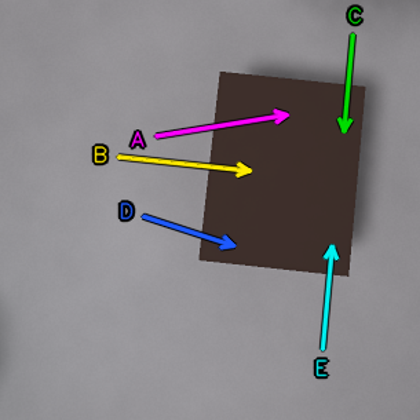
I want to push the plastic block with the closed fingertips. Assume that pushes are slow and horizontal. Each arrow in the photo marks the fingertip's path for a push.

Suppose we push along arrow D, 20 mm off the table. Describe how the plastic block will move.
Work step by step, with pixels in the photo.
The push goes from (143, 216) to (233, 245).
In the photo, it goes mostly right.
The center of mass is at (279, 173).
The push's line passes below the center of mass.
Pushing right, below the center of mass, turns it counterclockwise.
Answer: It slides, and turns counterclockwise by about 25° (seen from above).
